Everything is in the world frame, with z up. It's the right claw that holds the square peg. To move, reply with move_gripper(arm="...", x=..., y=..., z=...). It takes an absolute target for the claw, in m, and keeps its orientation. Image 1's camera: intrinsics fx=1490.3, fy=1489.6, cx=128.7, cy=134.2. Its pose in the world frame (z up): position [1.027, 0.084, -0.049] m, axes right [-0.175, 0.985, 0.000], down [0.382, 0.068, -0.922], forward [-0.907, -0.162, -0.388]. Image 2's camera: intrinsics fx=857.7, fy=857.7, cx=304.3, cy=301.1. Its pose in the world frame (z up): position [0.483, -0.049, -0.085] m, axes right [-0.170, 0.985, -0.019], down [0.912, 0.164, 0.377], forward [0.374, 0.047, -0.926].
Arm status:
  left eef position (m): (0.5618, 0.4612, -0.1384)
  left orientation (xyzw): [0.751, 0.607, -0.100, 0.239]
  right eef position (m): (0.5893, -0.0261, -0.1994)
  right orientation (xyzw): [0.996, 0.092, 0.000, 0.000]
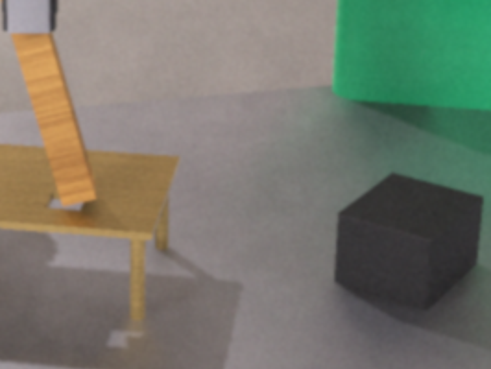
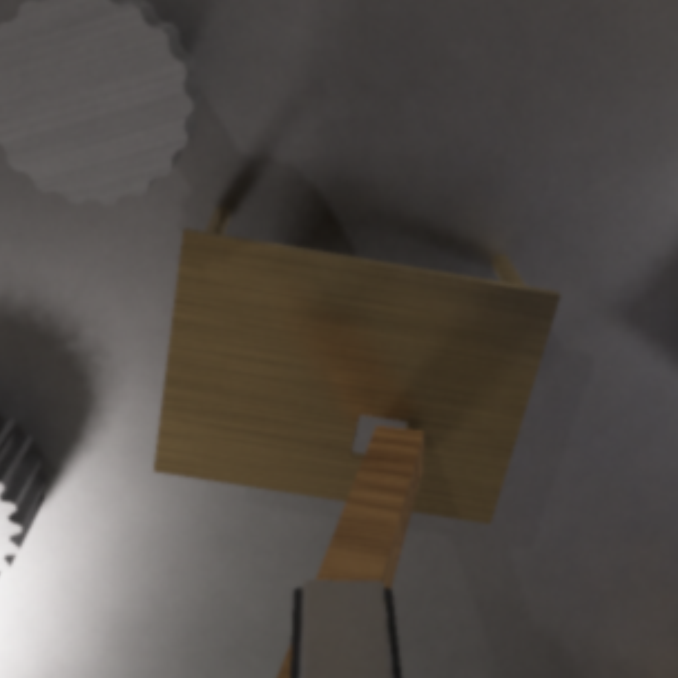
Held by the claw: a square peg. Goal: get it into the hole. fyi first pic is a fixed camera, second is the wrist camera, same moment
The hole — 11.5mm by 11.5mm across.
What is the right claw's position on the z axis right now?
-0.1994 m

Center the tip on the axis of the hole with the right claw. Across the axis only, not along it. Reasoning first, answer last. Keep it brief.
Now at (0.5893, -0.0261, -0.1994)
Move by (-0.0001, -0.0047, 0.0000)
x: 0.5893 - 0.0001 = 0.5892
y: -0.0261 - 0.0047 = -0.0308
z: -0.1994 + 0.0000 = -0.1994
Final answer: move_gripper(arm="right", x=0.5892, y=-0.0308, z=-0.1994)

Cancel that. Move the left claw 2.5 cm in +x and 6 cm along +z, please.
move_gripper(arm="left", x=0.5868, y=0.4612, z=-0.0784)
